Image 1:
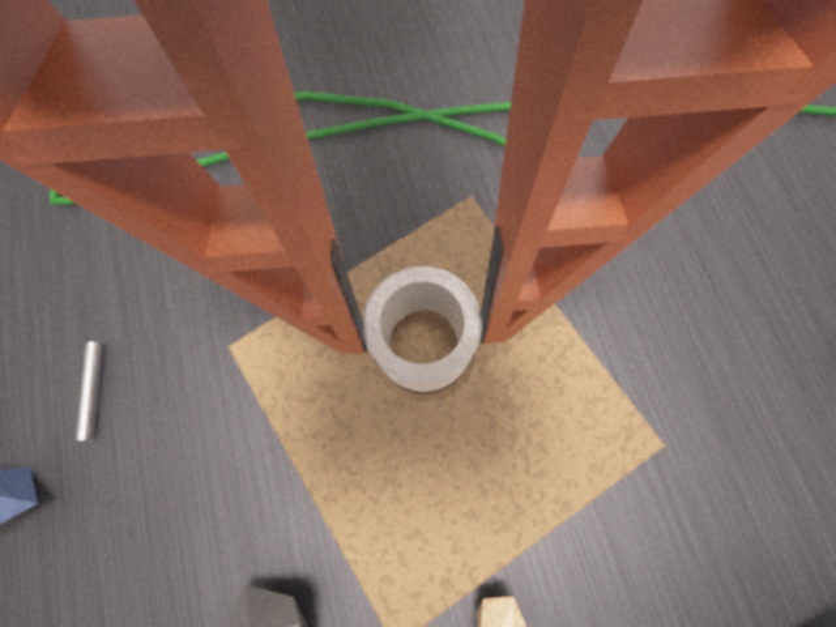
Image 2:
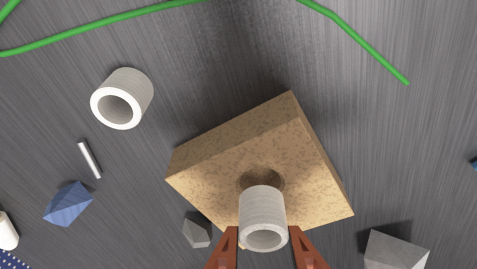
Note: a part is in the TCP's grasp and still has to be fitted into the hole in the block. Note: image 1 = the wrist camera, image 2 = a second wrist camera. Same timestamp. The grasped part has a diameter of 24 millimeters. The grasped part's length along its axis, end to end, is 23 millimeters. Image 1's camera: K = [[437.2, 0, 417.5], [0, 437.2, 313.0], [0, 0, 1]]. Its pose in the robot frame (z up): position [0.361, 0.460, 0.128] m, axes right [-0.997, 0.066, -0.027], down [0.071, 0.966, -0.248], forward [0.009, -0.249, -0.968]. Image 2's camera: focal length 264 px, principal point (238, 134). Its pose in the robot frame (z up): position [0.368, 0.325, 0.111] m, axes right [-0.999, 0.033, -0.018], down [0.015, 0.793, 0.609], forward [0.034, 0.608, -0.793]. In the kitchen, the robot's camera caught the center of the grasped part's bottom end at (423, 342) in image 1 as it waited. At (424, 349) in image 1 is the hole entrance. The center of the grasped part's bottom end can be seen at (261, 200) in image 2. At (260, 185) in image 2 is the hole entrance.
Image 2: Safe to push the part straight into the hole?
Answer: Yes. It's lined up and straight, so push it straight in.
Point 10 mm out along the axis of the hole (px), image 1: (423, 343)
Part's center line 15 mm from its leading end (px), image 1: (422, 330)
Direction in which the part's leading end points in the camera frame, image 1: [0.03, 0.25, 0.97]
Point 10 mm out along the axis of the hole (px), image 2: (261, 199)
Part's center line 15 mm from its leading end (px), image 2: (262, 224)
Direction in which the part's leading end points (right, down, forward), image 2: [0.02, -0.61, 0.79]
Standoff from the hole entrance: 11 mm
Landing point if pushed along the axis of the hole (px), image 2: (260, 185)
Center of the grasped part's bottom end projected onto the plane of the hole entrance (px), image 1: (424, 349)

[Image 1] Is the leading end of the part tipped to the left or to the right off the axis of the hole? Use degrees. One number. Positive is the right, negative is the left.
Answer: 0
